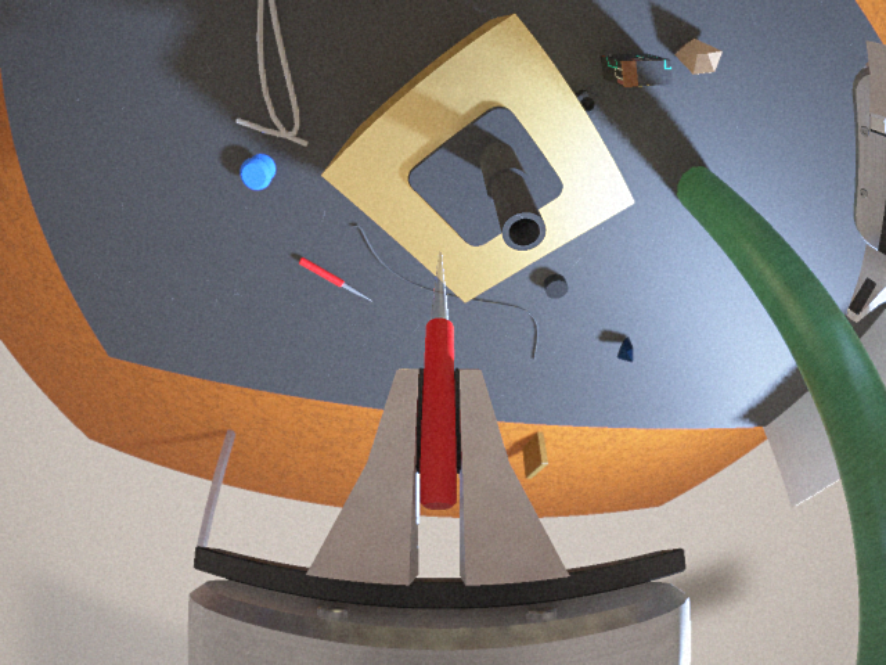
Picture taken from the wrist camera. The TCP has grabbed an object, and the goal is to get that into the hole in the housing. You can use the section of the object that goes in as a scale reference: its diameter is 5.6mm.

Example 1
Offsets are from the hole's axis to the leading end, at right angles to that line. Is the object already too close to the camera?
No
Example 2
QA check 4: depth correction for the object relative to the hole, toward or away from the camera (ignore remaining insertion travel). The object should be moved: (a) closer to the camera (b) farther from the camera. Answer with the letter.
a
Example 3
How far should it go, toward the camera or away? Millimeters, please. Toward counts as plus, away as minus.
+1.5 mm
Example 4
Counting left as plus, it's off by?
31.7 mm
